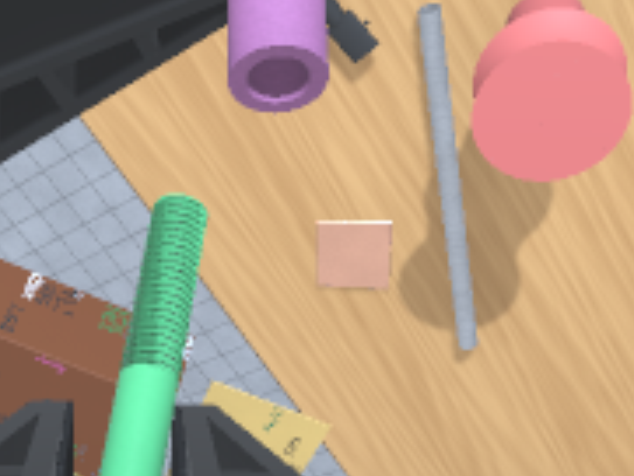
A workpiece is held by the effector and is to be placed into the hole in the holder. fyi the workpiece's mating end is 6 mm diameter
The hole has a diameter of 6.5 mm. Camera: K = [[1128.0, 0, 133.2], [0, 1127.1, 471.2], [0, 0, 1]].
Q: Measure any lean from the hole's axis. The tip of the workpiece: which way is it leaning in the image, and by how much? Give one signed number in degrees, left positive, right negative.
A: -8°

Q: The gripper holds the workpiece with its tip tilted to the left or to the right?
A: The tip is tilted to the right.

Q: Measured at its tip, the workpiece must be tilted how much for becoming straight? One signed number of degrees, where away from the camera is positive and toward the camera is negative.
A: -4°

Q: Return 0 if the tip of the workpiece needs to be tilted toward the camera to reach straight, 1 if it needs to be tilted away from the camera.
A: 0

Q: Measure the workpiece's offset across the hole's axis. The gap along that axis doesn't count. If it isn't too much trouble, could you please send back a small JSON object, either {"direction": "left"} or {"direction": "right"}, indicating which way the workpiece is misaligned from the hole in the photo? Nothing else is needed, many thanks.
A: {"direction": "left"}

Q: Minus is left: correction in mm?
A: 10.5 mm

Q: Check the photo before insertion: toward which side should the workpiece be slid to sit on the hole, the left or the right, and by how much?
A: The right, 10.5 mm
